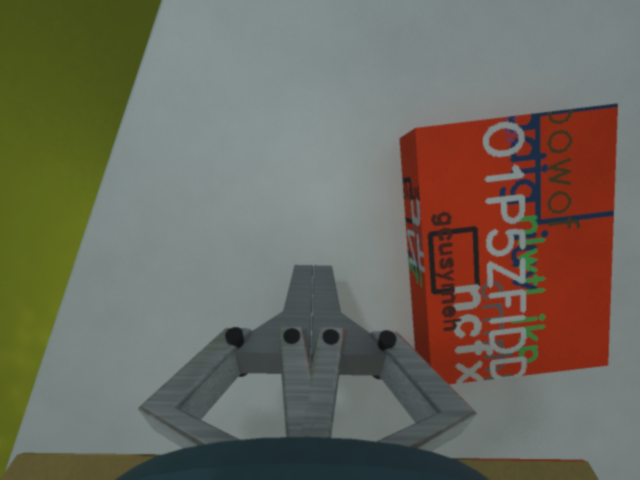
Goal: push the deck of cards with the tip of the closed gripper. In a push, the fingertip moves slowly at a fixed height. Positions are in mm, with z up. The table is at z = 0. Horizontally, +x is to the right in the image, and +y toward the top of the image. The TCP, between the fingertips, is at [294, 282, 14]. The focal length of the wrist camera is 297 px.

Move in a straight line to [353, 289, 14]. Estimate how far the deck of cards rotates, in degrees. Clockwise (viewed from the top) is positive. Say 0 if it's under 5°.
0
